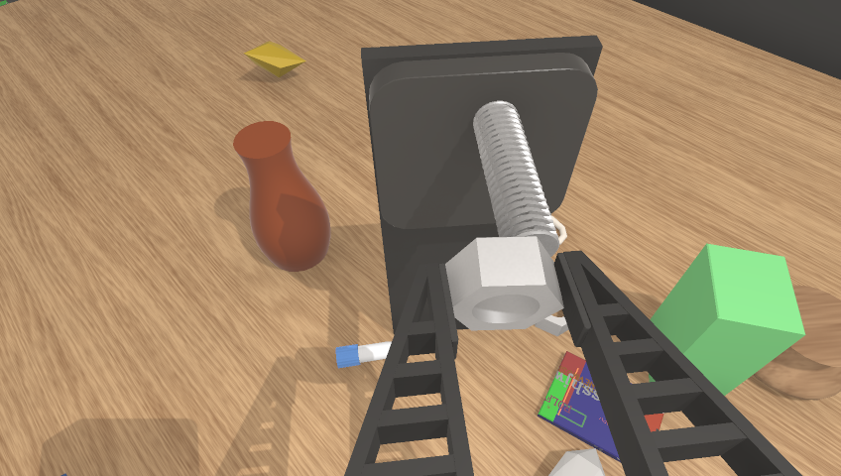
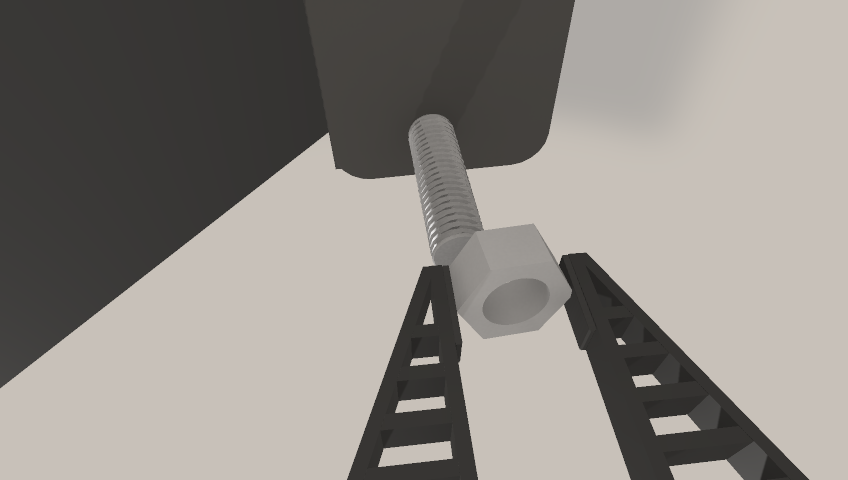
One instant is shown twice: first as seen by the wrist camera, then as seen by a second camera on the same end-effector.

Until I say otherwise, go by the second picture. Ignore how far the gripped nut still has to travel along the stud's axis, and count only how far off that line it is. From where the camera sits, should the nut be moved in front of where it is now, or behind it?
in front

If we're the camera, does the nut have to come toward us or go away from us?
toward us

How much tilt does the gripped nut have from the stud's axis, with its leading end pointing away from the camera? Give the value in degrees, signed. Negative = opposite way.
3.7

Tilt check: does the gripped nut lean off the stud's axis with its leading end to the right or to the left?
Left

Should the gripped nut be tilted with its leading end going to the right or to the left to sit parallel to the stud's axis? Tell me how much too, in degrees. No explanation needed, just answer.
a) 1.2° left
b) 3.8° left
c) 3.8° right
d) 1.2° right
c
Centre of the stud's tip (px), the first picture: (531, 250)
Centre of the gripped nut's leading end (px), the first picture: (499, 262)
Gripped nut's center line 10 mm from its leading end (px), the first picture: (503, 296)
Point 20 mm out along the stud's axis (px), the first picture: (549, 315)
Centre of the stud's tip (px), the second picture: (460, 255)
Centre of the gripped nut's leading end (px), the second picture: (500, 263)
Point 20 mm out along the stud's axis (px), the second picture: (476, 318)
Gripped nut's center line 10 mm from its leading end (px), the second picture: (511, 291)
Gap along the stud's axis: 4 mm
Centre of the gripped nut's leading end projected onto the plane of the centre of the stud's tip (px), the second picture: (496, 252)
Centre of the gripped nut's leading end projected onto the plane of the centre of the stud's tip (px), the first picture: (496, 251)

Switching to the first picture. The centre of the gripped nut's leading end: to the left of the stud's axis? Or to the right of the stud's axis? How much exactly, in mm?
Left, 9 mm

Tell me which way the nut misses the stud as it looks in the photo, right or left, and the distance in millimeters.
Left, 9 millimeters
